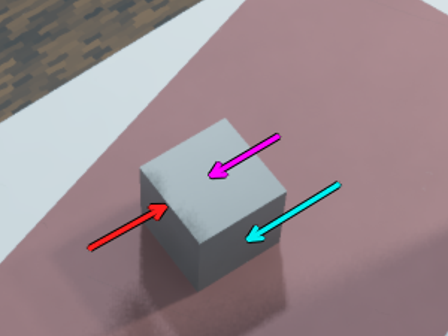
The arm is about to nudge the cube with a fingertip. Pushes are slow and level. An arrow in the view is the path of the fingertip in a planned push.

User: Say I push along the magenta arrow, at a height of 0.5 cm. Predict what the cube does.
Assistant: It slides, and turns counterclockwise by about 5° (seen from above).

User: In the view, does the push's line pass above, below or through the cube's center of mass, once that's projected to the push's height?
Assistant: Above it

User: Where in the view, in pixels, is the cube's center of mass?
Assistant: (211, 205)

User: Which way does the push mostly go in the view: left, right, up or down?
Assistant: left

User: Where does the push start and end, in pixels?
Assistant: From (277, 136) to (211, 175)
